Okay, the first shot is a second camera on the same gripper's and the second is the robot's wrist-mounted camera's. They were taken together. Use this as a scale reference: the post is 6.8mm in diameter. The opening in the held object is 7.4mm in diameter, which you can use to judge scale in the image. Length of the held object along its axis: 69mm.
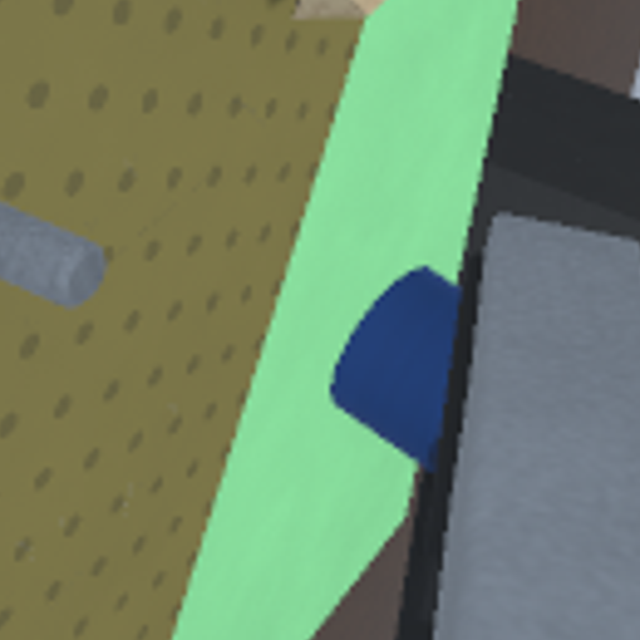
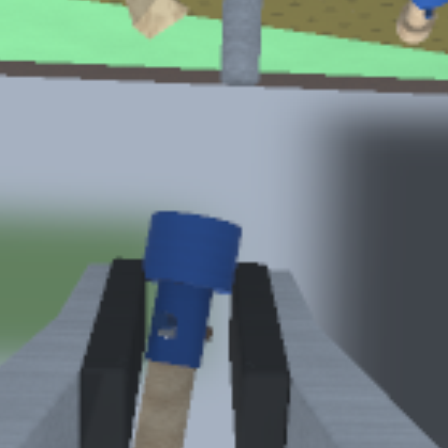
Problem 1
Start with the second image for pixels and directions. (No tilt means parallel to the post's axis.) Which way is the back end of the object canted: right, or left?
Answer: It's canted left.
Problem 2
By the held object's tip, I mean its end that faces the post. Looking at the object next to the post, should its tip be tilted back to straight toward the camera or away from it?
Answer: Its tip should be tilted back toward the camera.
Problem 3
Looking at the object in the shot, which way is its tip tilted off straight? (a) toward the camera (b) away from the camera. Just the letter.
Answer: b
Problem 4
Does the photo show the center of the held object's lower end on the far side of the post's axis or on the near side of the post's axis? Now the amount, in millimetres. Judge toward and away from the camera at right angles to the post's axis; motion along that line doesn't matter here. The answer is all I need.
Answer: far side, 18.3 mm
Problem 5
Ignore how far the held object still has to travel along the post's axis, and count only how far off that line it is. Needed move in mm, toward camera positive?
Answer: 18.3 mm
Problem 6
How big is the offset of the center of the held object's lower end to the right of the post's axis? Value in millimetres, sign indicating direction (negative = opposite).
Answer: -6.9
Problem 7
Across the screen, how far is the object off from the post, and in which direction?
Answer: 6.9 mm to the left
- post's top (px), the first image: [86, 277]
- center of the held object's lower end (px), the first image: [382, 336]
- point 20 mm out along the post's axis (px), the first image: [263, 355]
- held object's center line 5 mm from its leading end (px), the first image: [419, 360]
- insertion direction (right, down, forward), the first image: [-0.91, -0.36, 0.22]
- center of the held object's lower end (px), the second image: [197, 221]
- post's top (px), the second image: [239, 83]
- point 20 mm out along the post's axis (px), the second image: [235, 197]
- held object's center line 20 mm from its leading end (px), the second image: [179, 323]
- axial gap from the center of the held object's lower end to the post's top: 23.9 mm
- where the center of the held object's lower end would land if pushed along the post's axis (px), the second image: [201, 101]
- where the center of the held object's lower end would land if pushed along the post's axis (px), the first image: [196, 256]
